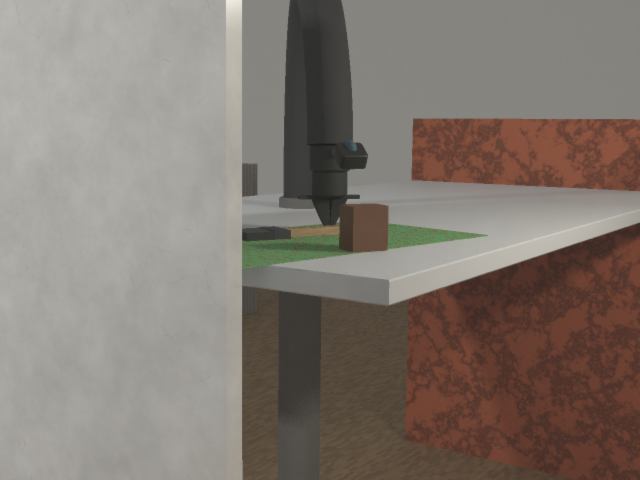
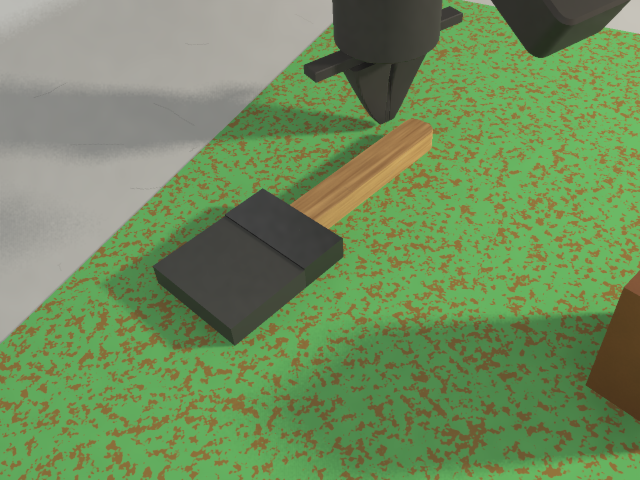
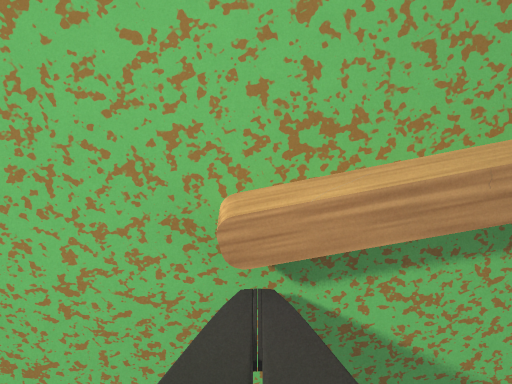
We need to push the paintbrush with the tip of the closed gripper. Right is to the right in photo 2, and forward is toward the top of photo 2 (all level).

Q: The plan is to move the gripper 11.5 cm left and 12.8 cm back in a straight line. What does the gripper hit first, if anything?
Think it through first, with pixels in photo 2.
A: Path of the gripper's tip: [385, 120] to [156, 292]
Height above the table: 0.4 cm to 0.4 cm
After 8.5 cm, a finger hits the paintbrush at [269, 193].
Answer: The paintbrush
